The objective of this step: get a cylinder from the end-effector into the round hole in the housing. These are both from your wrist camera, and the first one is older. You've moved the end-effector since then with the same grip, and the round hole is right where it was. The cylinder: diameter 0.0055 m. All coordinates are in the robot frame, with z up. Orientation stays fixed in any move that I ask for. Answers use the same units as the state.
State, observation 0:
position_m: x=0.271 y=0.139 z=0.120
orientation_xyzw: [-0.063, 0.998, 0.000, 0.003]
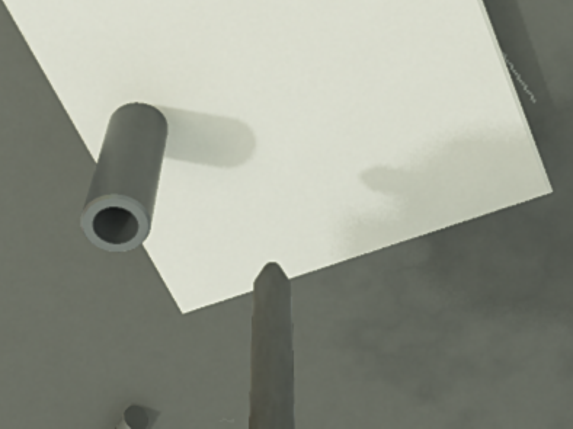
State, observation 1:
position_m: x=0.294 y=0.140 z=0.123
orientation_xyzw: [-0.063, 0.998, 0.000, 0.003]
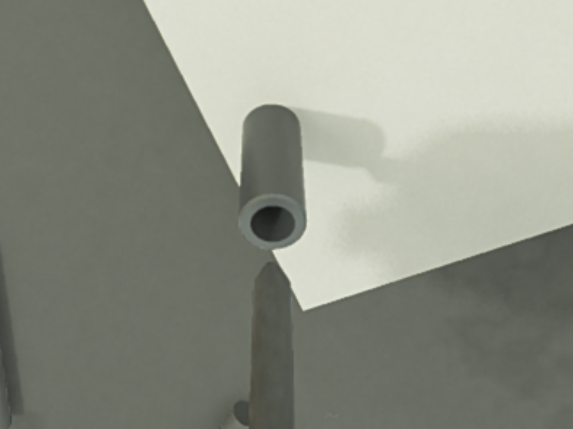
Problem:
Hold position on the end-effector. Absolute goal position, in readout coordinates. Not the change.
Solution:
x=0.294 y=0.140 z=0.123
